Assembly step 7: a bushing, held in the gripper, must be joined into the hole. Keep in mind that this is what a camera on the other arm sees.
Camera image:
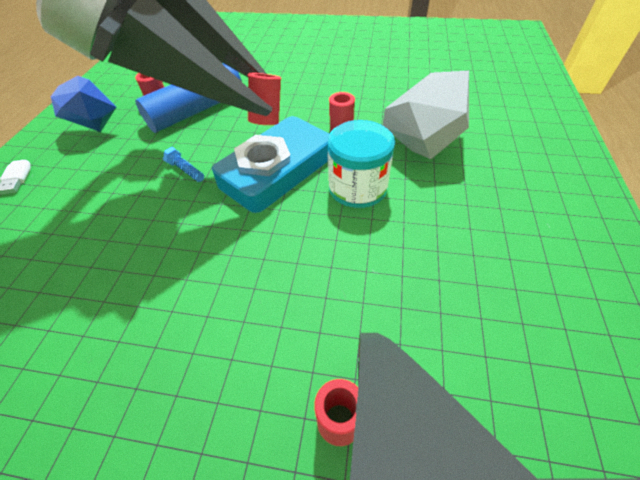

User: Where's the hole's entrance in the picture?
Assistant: x=261, y=151
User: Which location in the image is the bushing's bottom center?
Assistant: x=263, y=121
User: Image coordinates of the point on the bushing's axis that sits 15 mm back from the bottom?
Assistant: x=264, y=99
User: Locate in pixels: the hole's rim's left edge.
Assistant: x=246, y=154
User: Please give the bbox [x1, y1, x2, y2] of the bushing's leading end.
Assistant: [247, 118, 279, 125]
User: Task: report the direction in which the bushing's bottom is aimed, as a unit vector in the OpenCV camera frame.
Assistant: [-0.11, 0.86, 0.49]
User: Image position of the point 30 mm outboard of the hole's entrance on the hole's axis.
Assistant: x=254, y=115
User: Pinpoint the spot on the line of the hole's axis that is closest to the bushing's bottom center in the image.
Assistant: x=256, y=124
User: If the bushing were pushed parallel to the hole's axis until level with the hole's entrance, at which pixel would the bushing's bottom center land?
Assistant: x=268, y=148
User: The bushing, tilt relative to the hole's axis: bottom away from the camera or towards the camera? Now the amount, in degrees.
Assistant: 20.1 degrees towards
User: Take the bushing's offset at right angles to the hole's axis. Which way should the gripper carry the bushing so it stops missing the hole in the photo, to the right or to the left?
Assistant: It should carry it to the left.
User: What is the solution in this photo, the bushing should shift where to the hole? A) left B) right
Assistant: A
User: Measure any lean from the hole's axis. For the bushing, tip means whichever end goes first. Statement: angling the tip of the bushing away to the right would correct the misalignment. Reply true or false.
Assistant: true
